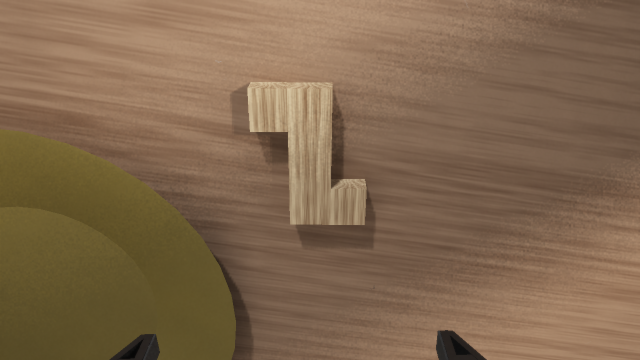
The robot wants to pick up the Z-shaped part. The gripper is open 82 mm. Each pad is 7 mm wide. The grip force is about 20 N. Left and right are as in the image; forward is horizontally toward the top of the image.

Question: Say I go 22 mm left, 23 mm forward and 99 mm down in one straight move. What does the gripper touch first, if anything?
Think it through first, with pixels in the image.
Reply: Path of the gripper's tip: (296, 341) to (258, 143)
Height above the table: 148 mm to 49 mm
Nothing is in the way.
Answer: Nothing
